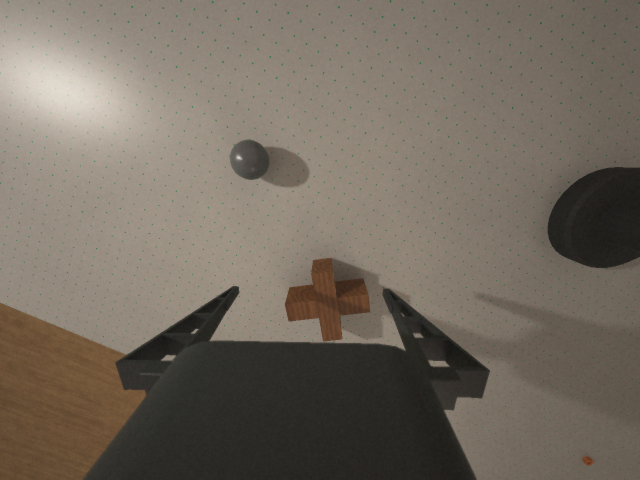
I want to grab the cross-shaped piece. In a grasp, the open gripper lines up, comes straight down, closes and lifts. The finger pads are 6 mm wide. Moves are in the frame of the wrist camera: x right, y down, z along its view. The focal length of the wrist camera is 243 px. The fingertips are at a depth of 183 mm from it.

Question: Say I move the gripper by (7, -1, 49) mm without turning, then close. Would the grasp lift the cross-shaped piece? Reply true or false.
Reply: true

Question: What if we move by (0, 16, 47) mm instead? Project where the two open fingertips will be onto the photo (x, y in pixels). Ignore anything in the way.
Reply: (255, 296) and (369, 297)

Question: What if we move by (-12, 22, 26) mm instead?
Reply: (235, 309) and (360, 311)

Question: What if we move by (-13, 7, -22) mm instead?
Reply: (208, 306) and (370, 309)

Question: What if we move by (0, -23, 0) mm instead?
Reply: (239, 259) and (382, 261)

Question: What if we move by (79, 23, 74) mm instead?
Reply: (337, 297) and (439, 298)

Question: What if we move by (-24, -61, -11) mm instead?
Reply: (200, 206) and (352, 208)

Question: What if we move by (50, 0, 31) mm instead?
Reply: (307, 282) and (430, 284)

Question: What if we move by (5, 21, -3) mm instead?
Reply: (244, 318) and (389, 320)
